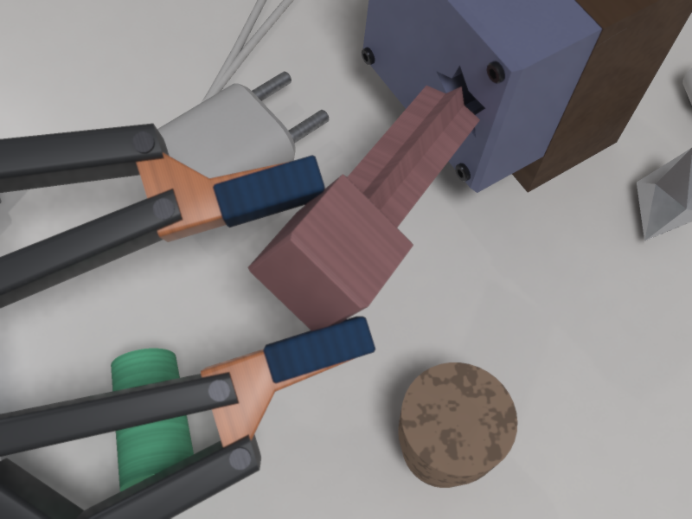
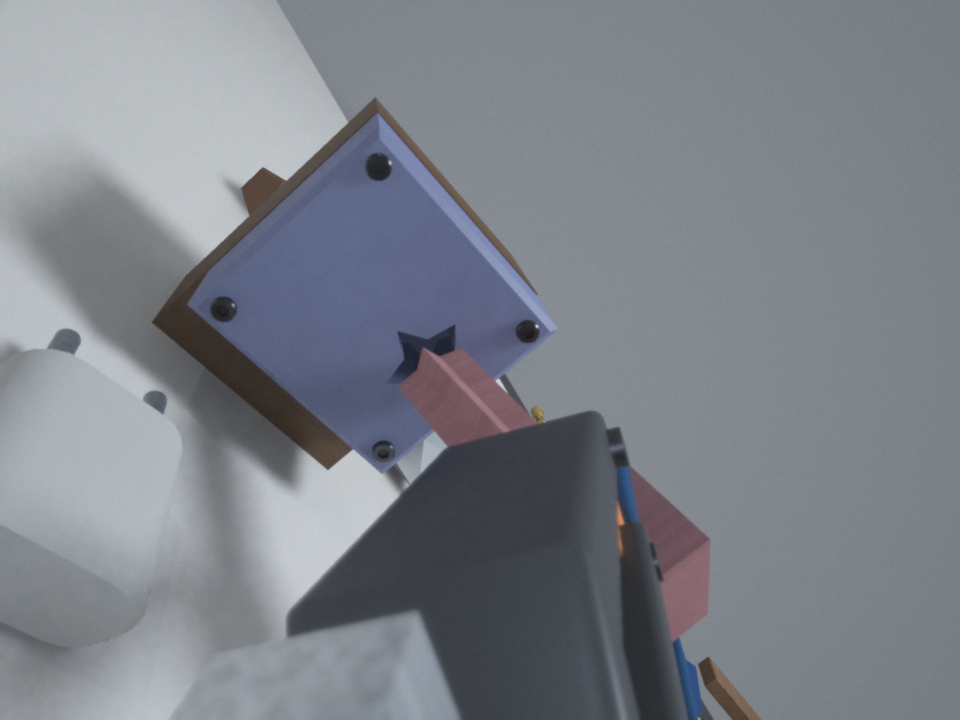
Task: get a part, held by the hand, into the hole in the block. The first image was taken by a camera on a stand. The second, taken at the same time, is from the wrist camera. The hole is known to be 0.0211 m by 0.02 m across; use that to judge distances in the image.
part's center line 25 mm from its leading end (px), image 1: (406, 162)
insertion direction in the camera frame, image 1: [0.84, -0.46, 0.30]
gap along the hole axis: 3 mm
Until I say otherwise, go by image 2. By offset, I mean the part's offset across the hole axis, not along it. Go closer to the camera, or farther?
Closer.
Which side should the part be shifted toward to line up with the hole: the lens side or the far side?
the lens side
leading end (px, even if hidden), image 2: (431, 373)
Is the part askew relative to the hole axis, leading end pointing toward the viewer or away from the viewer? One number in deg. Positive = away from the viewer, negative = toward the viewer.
-16
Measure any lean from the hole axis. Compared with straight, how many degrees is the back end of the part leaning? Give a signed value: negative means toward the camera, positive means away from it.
+16°
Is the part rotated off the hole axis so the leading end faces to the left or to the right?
left
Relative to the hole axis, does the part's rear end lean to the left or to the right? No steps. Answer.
right
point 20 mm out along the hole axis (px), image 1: (398, 131)
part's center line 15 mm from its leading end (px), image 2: (466, 411)
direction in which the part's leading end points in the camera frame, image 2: [-0.53, -0.52, 0.68]
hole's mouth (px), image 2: (430, 363)
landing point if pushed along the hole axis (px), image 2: (429, 367)
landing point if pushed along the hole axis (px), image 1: (461, 102)
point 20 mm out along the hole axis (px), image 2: (438, 404)
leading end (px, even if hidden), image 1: (450, 108)
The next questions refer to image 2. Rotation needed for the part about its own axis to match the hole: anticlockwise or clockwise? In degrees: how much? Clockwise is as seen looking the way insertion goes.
22° anticlockwise
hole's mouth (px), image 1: (460, 99)
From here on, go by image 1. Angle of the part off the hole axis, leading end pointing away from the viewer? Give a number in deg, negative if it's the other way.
22
